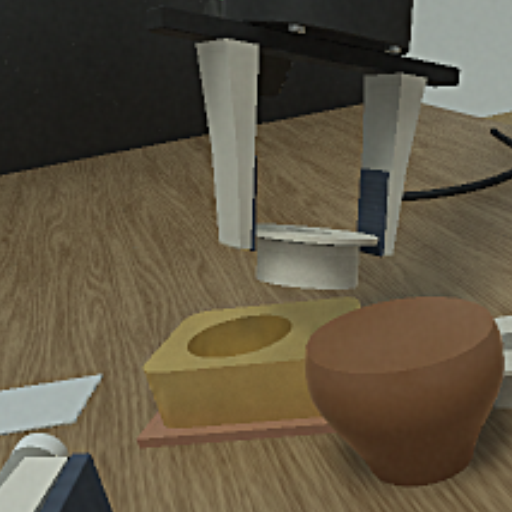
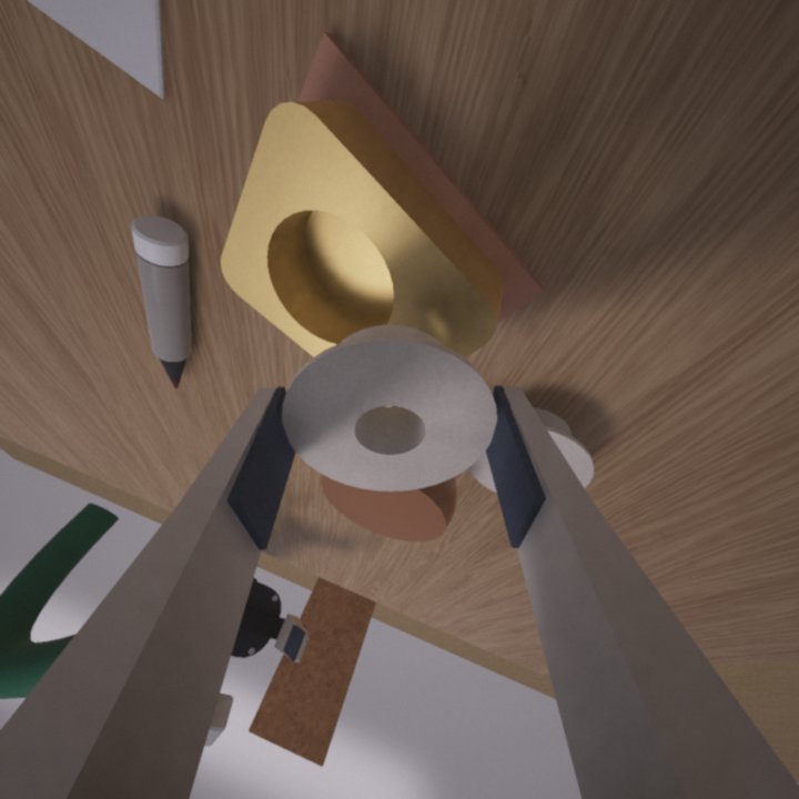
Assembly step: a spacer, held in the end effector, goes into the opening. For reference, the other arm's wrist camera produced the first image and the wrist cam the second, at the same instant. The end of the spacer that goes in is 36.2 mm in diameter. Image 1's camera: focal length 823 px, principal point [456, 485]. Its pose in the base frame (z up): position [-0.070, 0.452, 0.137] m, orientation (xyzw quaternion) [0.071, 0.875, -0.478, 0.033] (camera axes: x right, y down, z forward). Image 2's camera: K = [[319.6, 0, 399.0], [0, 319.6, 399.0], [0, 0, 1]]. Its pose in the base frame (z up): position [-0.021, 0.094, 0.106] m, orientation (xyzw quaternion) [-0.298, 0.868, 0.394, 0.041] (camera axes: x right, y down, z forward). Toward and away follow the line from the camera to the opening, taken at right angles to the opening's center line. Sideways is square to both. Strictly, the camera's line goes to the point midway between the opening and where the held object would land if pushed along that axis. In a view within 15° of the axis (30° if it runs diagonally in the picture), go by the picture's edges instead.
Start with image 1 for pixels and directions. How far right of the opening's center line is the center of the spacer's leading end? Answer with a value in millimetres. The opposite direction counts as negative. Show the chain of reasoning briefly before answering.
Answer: Leading end at [307, 281], opening at [239, 335]
Gap along the axis ≈ 17.0 mm
Pushed straight in, it lands at [317, 325]
Its miss has a component of 77.9 px right
Scale that way ≈ 2.69 px/mm
Offset = 77.9 / 2.69 = 29.0 mm
Answer: 29.0
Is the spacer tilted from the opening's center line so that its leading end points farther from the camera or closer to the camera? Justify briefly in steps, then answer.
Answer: If it were straight, the spacer would be seen about 73° from end-on
It's seen about 83° from end-on
Its tail end leans 83 - 73 = 10° farther from the camera, so its leading end points closer to the camera
Answer: closer
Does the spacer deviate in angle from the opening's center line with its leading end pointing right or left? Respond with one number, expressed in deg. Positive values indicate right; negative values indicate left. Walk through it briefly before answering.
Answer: Leading end at [307, 281]
10 mm back along its center line: [308, 253]
If it were straight, that would be at [301, 254]
The difference has a component of 7.7 px right
At about 2.8 px/mm, that's 7.7 / 2.8 = 2.8 mm
Its tail end leans asin(2.8 / 10) = 16° that way, so its leading end points left
Answer: -16
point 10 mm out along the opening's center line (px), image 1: [232, 310]
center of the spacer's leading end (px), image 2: [391, 384]
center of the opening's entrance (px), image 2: [329, 287]
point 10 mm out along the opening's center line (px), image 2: [312, 303]
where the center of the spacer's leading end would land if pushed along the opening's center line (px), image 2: [408, 350]
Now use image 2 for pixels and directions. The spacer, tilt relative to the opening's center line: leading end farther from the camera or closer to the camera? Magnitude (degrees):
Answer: 13 degrees farther
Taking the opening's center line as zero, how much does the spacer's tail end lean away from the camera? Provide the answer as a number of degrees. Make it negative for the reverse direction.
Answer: -13
